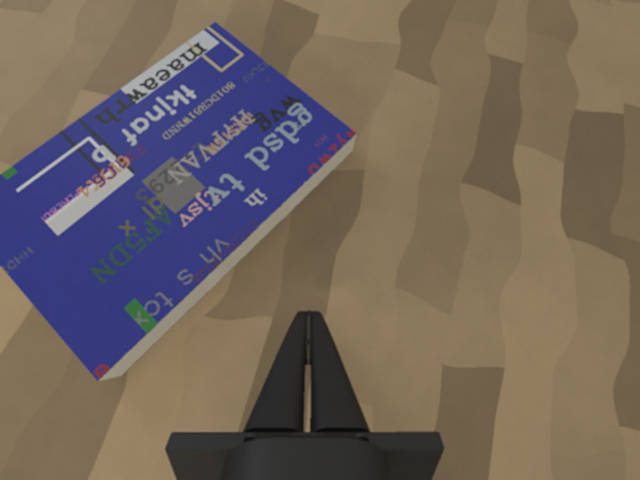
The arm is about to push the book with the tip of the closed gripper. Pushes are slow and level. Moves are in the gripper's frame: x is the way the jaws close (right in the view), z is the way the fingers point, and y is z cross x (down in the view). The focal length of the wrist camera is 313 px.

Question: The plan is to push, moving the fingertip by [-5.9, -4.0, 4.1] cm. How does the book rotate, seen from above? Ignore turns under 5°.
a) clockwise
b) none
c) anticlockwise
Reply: b

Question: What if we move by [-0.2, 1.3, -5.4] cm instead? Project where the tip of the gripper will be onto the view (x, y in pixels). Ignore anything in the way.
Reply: [302, 426]

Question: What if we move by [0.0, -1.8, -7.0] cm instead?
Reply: [307, 420]
